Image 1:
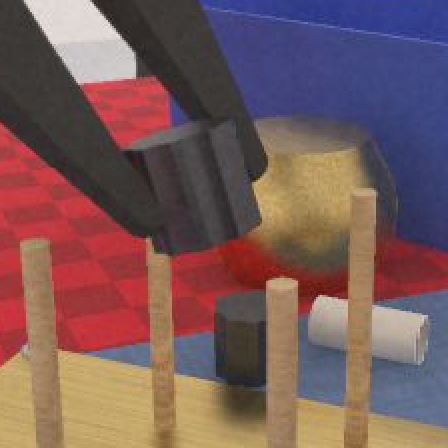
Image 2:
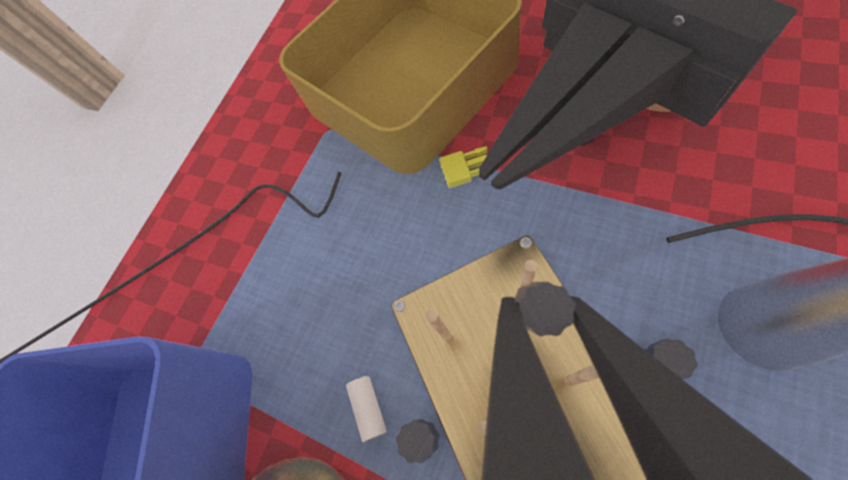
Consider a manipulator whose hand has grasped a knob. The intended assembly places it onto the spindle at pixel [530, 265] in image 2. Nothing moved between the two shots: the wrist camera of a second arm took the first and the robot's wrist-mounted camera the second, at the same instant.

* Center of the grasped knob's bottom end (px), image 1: [208, 236]
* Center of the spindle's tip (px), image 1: [282, 283]
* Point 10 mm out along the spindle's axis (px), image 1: [282, 228]
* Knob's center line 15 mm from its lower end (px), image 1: [184, 156]
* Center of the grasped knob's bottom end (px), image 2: [535, 306]
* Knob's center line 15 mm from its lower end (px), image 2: [544, 308]
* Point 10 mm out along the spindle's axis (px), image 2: [532, 257]
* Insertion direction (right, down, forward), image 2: [0.18, 0.38, 0.91]
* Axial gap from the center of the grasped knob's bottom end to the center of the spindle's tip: 3.0 mm
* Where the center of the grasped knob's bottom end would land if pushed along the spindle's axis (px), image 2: [535, 308]
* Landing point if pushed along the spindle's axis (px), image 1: [209, 251]
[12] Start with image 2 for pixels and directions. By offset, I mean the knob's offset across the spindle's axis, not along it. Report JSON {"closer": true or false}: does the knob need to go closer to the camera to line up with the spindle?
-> {"closer": false}
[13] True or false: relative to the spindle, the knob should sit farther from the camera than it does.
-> True
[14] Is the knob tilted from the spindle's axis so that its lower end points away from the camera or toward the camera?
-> Away
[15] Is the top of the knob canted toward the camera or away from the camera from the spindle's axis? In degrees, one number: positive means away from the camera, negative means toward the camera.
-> -14
